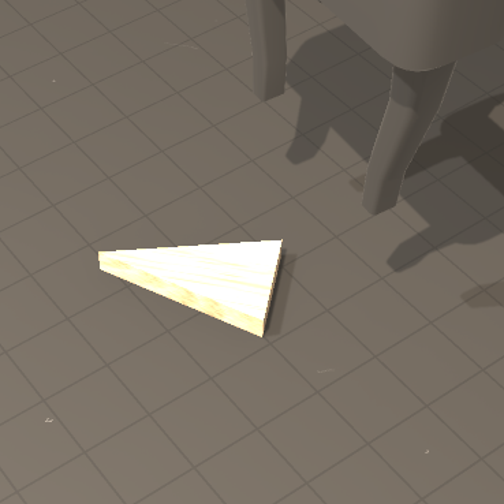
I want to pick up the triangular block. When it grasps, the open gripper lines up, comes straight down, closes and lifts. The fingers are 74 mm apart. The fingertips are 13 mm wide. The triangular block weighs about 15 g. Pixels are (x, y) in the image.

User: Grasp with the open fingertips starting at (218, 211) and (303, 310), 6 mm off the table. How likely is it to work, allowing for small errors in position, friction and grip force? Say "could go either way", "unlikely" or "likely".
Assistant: could go either way
